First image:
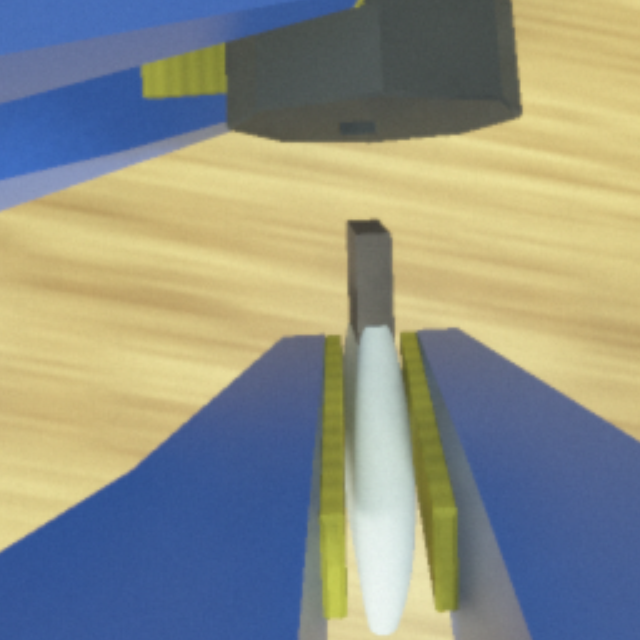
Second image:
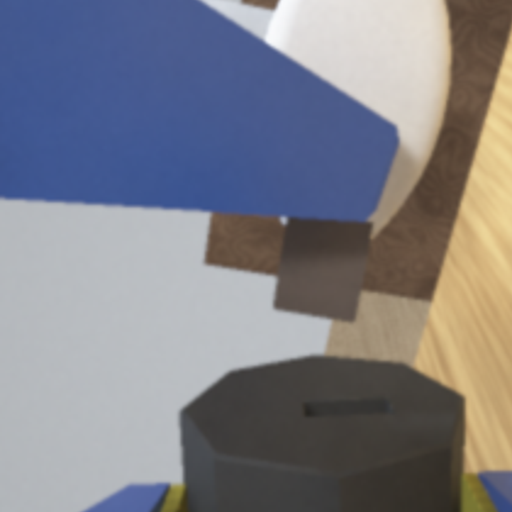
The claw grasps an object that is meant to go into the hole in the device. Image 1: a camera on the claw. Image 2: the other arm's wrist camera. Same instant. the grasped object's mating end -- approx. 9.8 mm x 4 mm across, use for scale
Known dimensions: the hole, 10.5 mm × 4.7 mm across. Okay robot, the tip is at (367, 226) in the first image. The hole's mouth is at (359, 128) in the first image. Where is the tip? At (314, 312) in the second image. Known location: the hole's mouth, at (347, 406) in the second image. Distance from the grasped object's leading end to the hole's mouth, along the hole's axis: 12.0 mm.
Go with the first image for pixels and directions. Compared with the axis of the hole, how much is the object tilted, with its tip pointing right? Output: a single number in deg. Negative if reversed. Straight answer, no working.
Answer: 1
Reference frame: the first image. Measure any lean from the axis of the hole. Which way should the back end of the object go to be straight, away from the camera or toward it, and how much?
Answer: Toward the camera, 11 degrees.
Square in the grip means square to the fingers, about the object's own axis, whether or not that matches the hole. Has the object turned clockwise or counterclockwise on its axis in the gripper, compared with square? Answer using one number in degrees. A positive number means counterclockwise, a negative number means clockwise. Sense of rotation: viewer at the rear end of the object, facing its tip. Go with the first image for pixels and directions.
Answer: -6
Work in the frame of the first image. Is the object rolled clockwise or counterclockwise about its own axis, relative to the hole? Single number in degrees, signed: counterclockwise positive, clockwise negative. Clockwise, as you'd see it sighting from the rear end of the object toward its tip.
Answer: -6
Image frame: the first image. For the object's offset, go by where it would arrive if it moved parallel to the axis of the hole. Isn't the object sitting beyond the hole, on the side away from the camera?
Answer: No
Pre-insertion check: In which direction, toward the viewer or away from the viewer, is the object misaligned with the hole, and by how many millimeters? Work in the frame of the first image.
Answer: Toward the viewer, 3.7 mm
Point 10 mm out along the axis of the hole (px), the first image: (363, 210)
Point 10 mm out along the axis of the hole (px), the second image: (346, 327)
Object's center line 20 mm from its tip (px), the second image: (342, 143)
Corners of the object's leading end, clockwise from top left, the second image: (276, 301), (352, 314), (352, 323), (274, 309)
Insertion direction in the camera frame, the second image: [0.02, 0.98, 0.19]
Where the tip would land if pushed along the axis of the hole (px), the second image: (316, 406)
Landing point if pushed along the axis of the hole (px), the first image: (362, 123)
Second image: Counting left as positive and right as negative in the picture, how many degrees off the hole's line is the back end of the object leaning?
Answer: -11°
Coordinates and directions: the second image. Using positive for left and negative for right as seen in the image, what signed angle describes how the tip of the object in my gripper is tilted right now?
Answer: 11°
